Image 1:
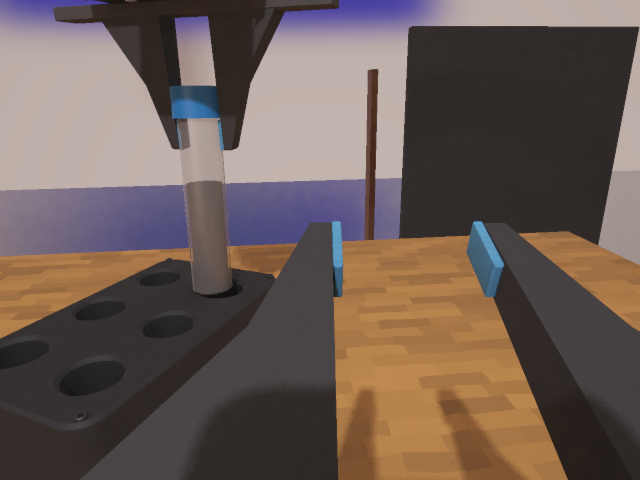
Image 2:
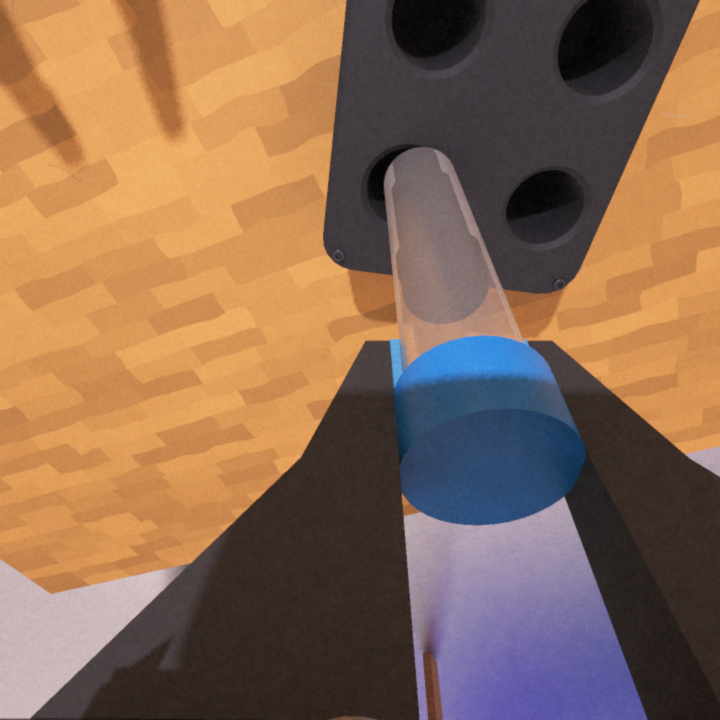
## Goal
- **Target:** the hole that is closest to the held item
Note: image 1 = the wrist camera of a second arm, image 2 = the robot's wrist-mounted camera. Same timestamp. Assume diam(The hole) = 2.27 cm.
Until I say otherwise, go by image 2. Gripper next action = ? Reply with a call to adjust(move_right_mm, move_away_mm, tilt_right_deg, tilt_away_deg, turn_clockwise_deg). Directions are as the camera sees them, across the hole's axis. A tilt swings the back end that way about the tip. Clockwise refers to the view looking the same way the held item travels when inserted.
adjust(-4.3, 1.5, 0, -2, 0)
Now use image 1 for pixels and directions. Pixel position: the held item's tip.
(213, 288)
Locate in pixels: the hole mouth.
(221, 288)
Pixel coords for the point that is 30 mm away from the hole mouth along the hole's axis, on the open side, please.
(217, 234)
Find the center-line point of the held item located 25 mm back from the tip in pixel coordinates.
(209, 243)
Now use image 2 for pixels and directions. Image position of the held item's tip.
(419, 182)
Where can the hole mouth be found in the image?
(405, 191)
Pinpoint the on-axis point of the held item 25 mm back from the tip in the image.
(428, 221)
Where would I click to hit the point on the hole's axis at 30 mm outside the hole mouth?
(413, 234)
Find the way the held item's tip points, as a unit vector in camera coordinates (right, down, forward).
[0.00, -0.64, 0.77]
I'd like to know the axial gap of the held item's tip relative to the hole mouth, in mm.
1
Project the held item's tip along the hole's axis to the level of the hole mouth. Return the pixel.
(419, 182)
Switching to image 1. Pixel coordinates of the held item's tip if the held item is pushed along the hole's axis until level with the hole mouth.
(213, 289)
